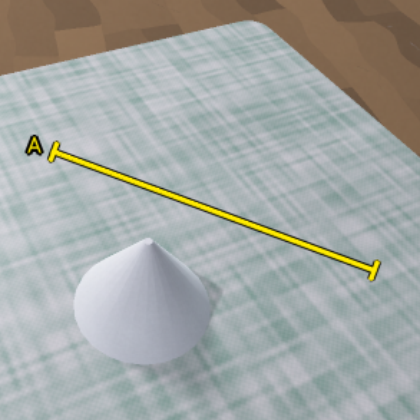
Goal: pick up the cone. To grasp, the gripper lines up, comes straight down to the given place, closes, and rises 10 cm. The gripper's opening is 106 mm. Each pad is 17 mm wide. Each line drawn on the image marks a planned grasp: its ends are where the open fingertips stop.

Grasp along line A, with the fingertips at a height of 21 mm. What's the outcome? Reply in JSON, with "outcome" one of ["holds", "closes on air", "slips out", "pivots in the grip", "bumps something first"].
{"outcome": "closes on air"}
